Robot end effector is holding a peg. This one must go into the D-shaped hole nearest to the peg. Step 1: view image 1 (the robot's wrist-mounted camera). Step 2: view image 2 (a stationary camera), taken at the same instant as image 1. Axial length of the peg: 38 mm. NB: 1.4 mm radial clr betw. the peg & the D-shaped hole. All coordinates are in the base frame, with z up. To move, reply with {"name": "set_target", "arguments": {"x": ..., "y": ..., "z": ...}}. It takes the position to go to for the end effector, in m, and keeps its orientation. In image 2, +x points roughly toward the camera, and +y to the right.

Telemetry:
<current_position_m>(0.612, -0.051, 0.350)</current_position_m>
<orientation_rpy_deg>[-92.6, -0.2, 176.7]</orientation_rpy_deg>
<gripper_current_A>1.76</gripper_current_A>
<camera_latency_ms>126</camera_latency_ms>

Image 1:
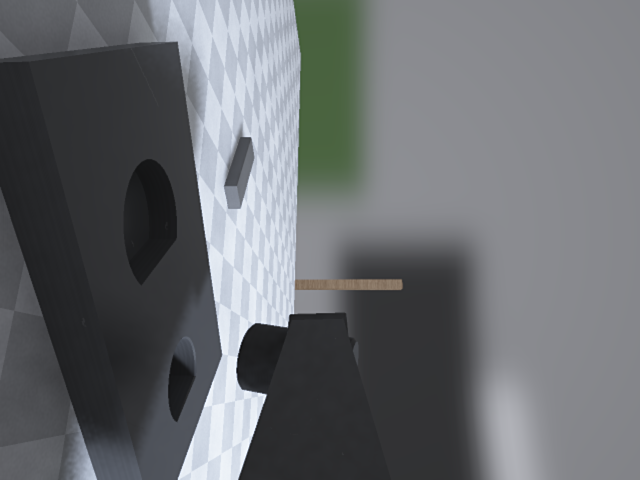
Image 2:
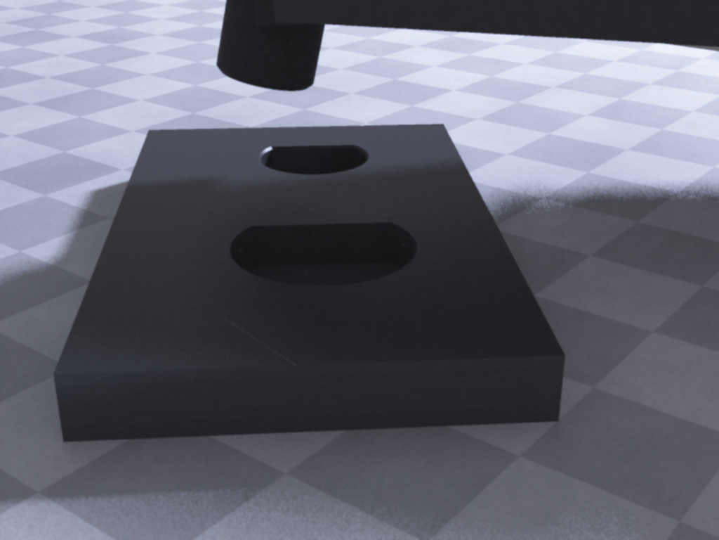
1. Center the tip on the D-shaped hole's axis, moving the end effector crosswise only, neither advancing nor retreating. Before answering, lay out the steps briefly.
Now at (0.612, -0.051, 0.350)
Move by (0.000, 0.012, 0.000)
x: 0.612 + 0.000 = 0.612
y: -0.051 + 0.012 = -0.039
z: 0.350 + 0.000 = 0.350
Answer: {"name": "set_target", "arguments": {"x": 0.612, "y": -0.039, "z": 0.350}}

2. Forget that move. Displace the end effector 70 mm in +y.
{"name": "set_target", "arguments": {"x": 0.612, "y": 0.019, "z": 0.350}}
